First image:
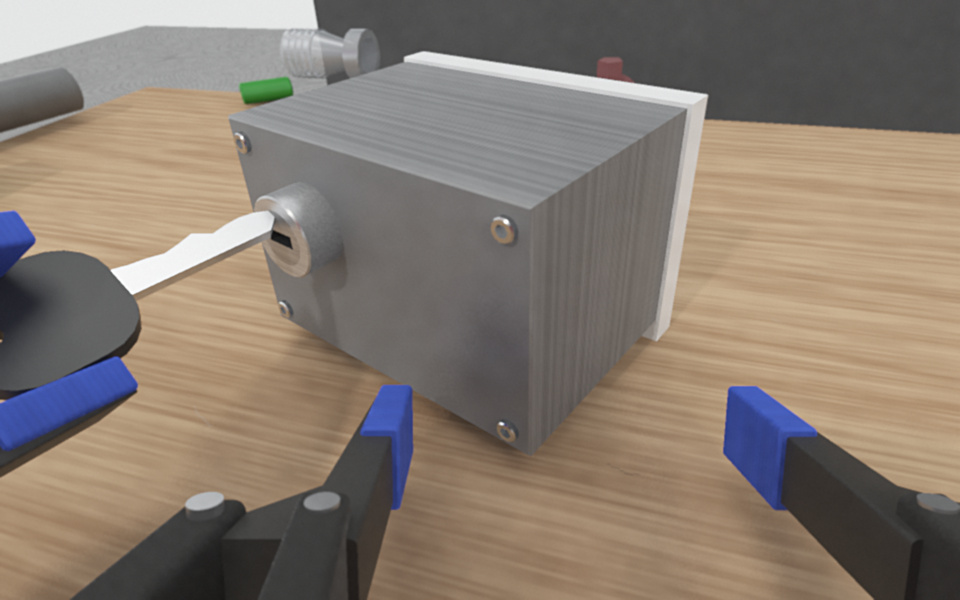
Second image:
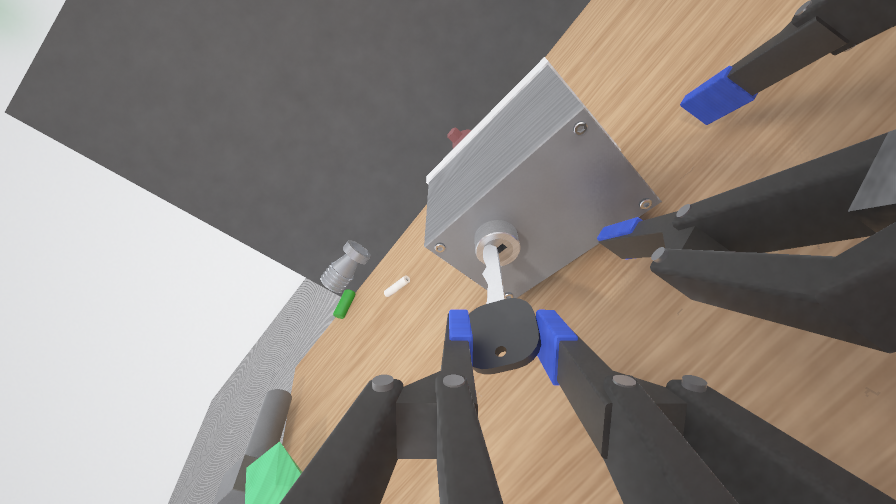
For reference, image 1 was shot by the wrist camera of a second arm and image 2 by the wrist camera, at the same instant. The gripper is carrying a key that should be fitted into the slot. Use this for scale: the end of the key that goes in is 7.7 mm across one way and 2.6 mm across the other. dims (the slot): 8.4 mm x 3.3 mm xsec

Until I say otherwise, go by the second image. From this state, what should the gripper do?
Twist the key 24° counterclockwise, as seen from its rear end. Move the key 4.1 mm right and 3.0 mm away from the camera. Then slide it straight in.

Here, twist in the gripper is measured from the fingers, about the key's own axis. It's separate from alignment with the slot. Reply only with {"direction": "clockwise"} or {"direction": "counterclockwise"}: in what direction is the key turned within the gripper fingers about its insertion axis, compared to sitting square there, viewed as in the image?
{"direction": "counterclockwise"}

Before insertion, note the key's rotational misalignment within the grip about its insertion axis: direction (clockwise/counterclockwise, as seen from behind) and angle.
Counterclockwise, 24°

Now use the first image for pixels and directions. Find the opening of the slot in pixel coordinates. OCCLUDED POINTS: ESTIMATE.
(280, 238)

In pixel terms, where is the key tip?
(271, 218)

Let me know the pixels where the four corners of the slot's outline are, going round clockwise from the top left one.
(268, 227), (290, 237), (293, 249), (271, 239)

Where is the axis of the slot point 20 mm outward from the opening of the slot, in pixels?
(200, 276)

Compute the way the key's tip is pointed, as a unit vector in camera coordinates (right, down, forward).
[0.63, -0.46, 0.62]

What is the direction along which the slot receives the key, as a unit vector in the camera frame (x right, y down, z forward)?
[0.62, -0.45, 0.64]

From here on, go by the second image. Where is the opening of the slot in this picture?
(498, 250)

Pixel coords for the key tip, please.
(488, 247)

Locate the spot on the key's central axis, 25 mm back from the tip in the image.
(493, 287)

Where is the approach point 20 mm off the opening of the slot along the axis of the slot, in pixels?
(503, 281)

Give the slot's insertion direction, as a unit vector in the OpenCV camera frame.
[0.00, -0.64, 0.77]

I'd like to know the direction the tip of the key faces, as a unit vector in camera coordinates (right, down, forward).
[0.00, -0.65, 0.76]

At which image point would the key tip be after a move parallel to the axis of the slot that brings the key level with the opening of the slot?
(488, 246)

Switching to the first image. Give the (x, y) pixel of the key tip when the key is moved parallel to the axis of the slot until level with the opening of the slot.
(271, 217)
